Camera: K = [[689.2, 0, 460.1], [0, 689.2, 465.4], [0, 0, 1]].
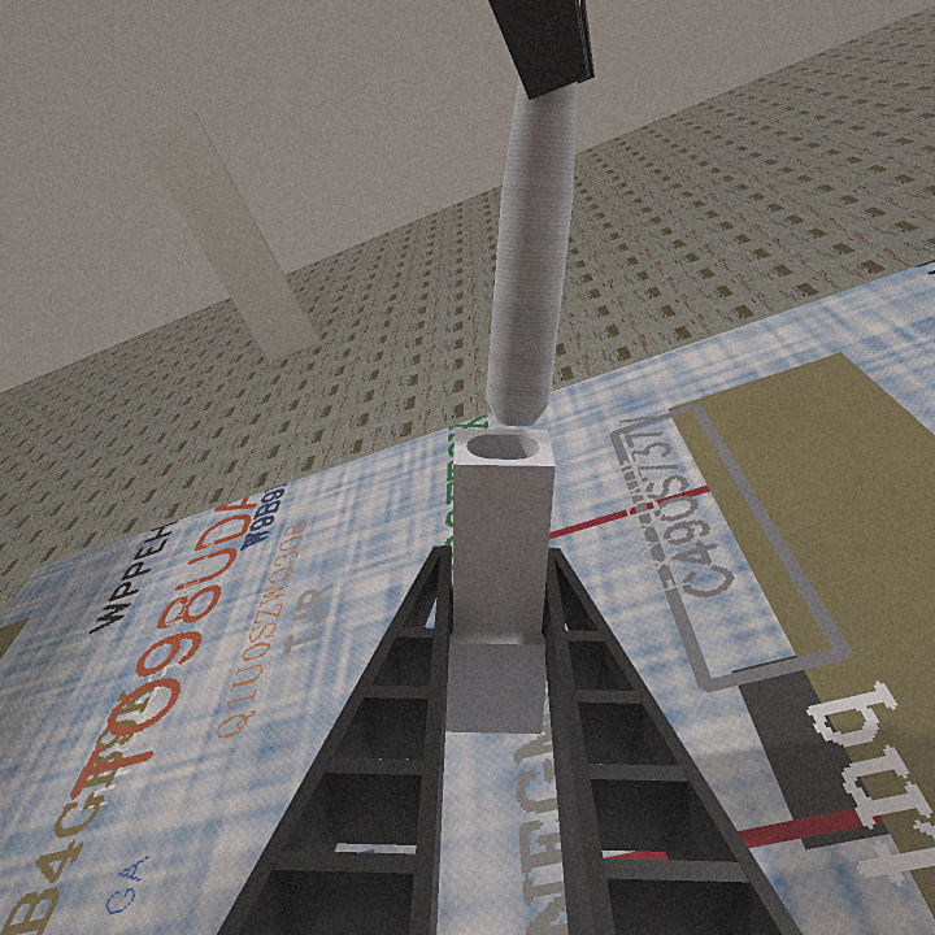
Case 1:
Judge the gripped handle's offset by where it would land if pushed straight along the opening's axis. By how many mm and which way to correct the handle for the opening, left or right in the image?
2.0 mm left

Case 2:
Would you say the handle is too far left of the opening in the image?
No

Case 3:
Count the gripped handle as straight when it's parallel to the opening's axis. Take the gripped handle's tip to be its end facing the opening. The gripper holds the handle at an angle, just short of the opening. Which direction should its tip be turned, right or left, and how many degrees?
Right, 2 degrees

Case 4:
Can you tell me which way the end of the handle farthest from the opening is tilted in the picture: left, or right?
Right

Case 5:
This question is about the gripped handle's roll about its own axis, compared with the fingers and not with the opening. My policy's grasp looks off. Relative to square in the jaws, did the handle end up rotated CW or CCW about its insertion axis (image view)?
CCW

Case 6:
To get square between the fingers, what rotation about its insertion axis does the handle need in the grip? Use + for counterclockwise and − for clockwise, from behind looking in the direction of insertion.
-13°

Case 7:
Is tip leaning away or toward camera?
toward

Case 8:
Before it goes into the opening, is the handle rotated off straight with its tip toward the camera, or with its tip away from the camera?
It's rotated with its tip toward the camera.

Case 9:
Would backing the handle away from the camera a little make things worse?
Yes

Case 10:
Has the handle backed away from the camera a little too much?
Yes

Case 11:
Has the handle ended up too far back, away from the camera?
Yes
